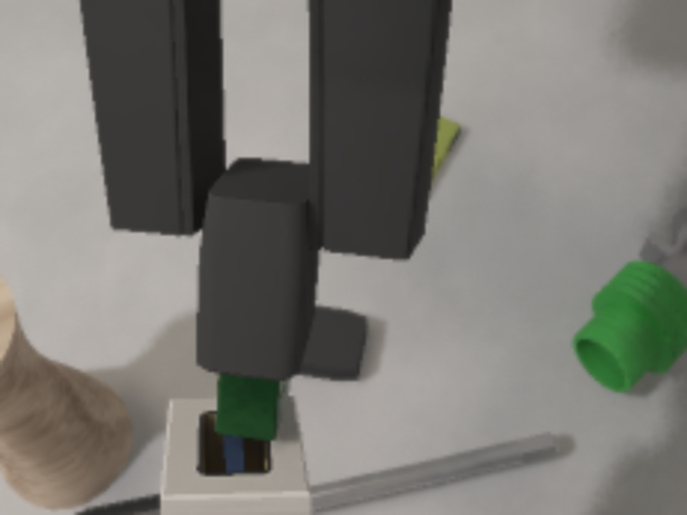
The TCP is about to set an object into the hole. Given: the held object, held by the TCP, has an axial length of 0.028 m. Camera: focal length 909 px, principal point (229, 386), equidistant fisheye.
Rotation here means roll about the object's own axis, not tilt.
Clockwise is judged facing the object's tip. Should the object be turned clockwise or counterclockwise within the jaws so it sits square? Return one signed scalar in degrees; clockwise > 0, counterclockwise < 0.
-11
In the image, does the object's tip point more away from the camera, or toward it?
Away
